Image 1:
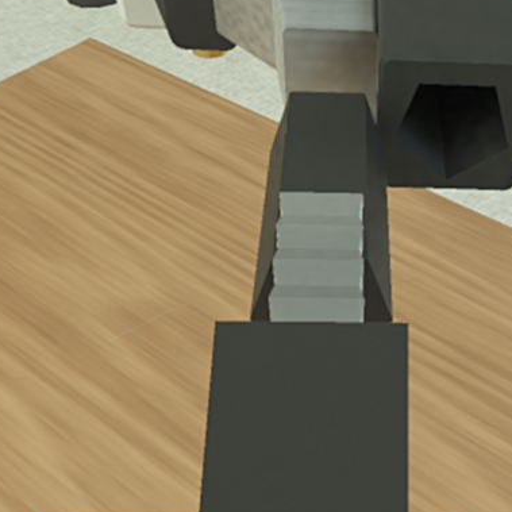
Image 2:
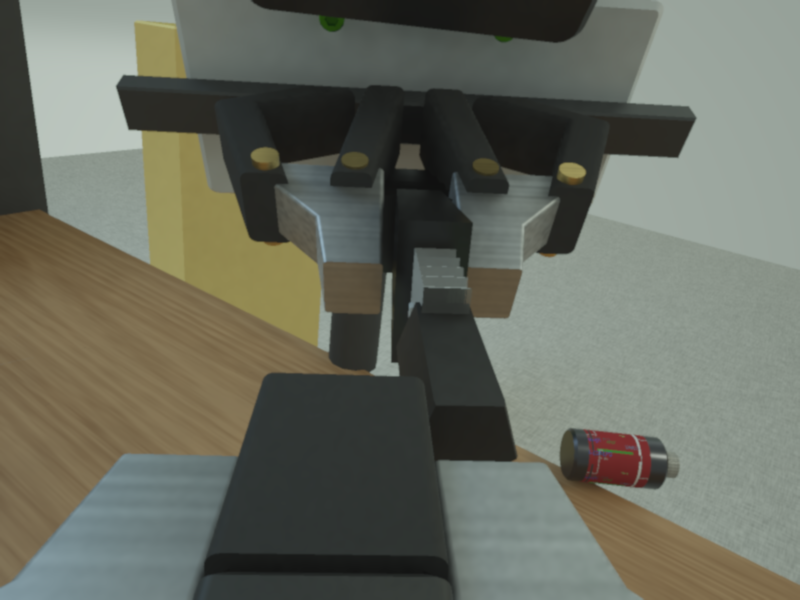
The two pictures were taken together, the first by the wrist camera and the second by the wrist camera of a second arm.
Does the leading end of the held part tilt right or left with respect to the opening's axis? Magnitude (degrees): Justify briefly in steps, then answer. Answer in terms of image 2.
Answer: Leading end at (465,444)
50 mm back along its center line: (419,253)
If it were straight, that would be at (424,254)
The difference has a component of 5.1 px left
At about 6.0 px/mm, that's 5.1 / 6.0 = 0.8 mm
Its back end leans asin(0.8 / 50) = 1° that way, so its leading end points right
Answer: right, 1 degree
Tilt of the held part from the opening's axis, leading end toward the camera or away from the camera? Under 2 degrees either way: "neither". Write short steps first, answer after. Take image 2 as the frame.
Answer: Leading end at (465,444)
50 mm back along its center line: (419,253)
If it were straight, that would be at (424,254)
The difference has a component of 0.8 px toward the camera
At about 5.64 px/mm, that's 0.8 / 5.64 = 0.1 mm
Its back end leans asin(0.1 / 50) = 0° that way
Answer: neither
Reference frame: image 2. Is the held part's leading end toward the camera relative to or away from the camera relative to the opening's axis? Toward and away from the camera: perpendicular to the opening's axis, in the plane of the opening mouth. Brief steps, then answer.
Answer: Image 2: leading end at (465,444), opening at (342,440)
Image 1: leading end at (328,133), opening at (451,129)
Let g be the gap along the axis, d the offset away from image 2's camera, and s the offset to the right in image 2
s ≈ 10.9 mm
In image 2 it looks 0.3 mm out along the axis: 0.61 g - 0.78 d + 0.13 s = 0.3
In image 1 it looks -1.1 mm out along the axis: 0.57 g + 0.78 d - 0.26 s = -1.1
Solving: g = 0.5 mm, d = 1.8 mm
Answer: away
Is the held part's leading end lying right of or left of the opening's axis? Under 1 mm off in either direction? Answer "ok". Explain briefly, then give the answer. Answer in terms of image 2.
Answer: Leading end at (465,444), opening at (342,440)
Gap along the axis ≈ 0.5 mm
Pushed straight in, it lands at (466,447)
Its miss has a component of 122.5 px right
Scale that way ≈ 11.19 px/mm
Offset = 122.5 / 11.19 = 10.9 mm
Answer: right
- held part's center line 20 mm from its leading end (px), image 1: (321,293)
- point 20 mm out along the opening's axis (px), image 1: (470,287)
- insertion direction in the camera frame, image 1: [-0.01, -0.72, 0.70]
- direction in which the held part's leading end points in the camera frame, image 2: [0.05, 0.42, -0.91]
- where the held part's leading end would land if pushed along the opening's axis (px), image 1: (328,130)
